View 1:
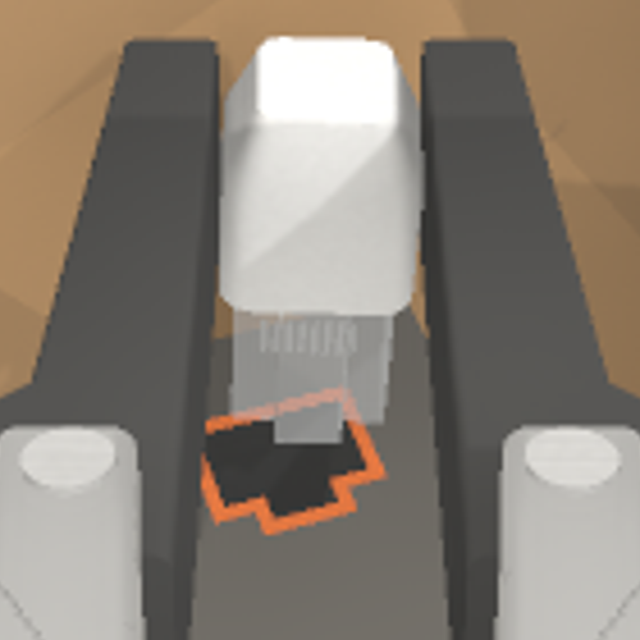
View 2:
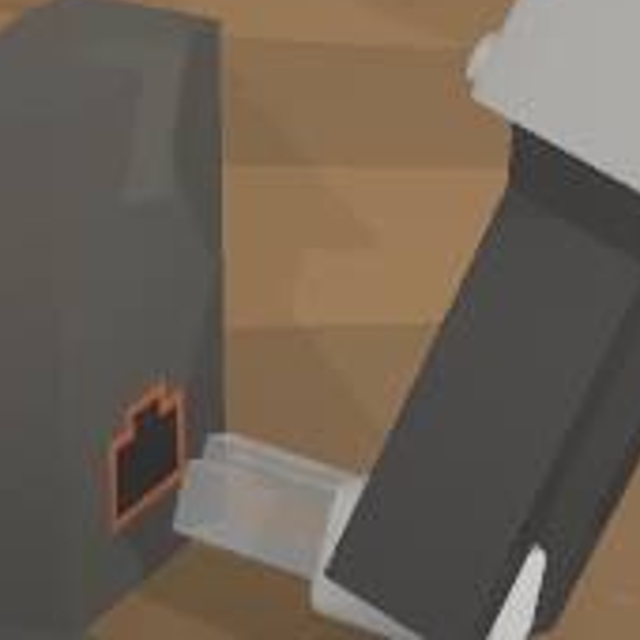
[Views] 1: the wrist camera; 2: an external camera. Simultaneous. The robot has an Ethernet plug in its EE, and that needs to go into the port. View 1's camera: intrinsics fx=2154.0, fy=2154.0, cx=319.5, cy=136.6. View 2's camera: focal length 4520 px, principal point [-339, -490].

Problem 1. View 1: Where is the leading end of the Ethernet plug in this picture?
[307, 389]
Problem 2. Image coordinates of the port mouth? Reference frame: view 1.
[282, 452]
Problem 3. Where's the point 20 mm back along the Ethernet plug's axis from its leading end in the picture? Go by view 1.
[318, 206]
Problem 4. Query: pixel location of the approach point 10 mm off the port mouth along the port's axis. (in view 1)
[290, 378]
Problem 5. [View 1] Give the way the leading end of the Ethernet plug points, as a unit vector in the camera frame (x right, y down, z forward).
[-0.04, 0.73, 0.68]
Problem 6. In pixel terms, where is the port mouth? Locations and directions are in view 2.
[147, 460]
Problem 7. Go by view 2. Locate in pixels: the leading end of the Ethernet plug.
[204, 490]
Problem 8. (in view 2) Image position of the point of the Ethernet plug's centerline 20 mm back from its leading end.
[397, 557]
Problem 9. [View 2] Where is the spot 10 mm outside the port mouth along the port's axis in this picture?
[240, 484]
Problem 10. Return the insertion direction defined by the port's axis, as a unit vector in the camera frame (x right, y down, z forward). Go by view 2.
[-0.82, -0.11, 0.56]
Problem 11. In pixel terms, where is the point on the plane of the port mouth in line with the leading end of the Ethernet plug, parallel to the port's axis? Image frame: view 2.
[138, 473]
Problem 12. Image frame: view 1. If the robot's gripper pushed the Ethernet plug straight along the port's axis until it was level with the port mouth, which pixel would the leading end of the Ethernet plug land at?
[300, 441]
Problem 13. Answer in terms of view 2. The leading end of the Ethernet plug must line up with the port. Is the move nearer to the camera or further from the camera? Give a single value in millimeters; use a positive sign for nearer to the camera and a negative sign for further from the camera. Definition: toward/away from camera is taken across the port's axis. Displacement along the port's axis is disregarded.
-1.3
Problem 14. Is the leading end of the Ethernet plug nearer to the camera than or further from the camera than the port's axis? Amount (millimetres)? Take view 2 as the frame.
1.3 mm nearer
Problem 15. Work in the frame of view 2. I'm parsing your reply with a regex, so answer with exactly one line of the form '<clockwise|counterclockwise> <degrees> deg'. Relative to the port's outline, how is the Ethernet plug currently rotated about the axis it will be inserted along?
clockwise 20.0 deg
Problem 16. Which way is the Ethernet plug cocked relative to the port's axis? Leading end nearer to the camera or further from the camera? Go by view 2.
nearer
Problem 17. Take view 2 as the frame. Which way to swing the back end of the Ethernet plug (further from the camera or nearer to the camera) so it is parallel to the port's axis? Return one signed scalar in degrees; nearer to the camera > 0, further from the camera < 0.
2.5
